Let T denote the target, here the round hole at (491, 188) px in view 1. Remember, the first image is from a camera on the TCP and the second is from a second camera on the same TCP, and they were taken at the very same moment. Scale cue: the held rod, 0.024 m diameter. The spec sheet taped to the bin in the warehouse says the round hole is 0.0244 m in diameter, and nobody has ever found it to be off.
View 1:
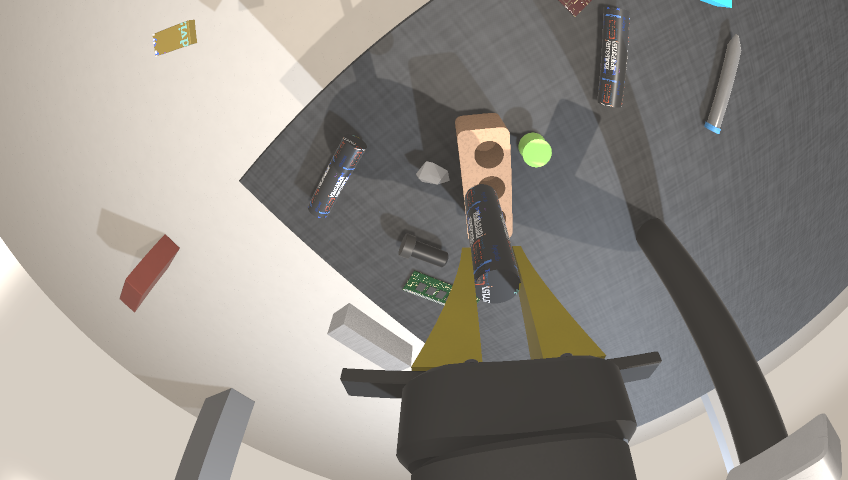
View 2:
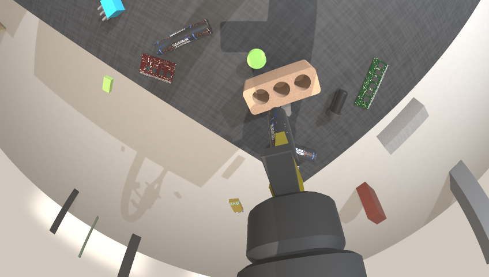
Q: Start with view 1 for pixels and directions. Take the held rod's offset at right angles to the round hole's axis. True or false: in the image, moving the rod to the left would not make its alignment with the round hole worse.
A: False
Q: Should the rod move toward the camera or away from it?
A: away
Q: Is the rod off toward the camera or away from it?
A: toward
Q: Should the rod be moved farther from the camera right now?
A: Yes
